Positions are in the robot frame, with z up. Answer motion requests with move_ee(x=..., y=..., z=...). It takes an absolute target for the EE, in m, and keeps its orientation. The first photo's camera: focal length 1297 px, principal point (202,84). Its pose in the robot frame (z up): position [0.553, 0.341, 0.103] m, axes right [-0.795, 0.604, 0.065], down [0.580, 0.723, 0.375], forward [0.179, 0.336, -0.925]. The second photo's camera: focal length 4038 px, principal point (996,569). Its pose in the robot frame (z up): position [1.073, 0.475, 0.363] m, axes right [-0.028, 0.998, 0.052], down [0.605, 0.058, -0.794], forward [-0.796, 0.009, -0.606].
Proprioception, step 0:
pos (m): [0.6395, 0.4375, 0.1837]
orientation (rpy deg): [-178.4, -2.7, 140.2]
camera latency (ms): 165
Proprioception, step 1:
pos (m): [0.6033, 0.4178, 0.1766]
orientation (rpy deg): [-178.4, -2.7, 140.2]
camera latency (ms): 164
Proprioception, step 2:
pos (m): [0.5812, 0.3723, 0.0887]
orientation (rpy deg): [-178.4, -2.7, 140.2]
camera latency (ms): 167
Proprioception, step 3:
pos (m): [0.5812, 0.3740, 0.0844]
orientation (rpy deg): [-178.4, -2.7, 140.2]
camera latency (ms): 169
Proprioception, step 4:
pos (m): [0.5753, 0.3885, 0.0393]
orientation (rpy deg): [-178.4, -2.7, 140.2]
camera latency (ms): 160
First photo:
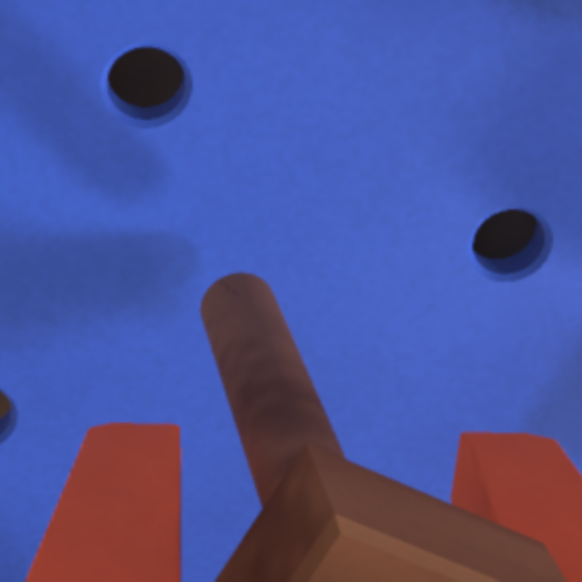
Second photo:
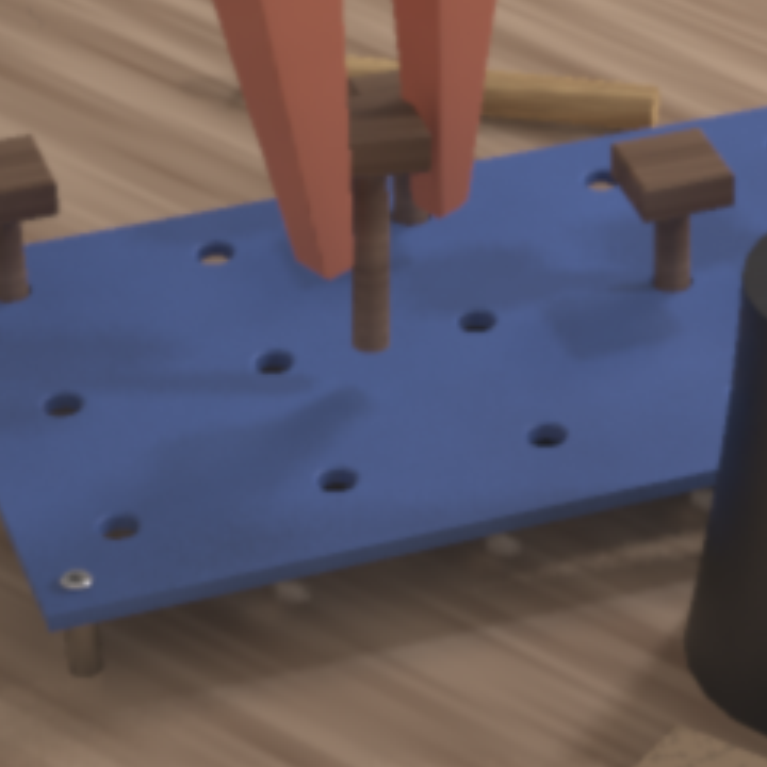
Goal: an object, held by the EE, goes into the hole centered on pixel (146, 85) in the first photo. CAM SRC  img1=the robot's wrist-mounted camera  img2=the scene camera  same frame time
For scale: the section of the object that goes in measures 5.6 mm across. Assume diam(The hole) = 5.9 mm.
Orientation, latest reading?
[-178.4, -2.7, 140.2]

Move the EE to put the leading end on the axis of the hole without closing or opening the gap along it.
move_ee(x=0.5713, y=0.3729, z=0.0393)

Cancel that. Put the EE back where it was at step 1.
move_ee(x=0.6033, y=0.4178, z=0.1766)

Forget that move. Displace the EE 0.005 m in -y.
move_ee(x=0.5753, y=0.3835, z=0.0393)
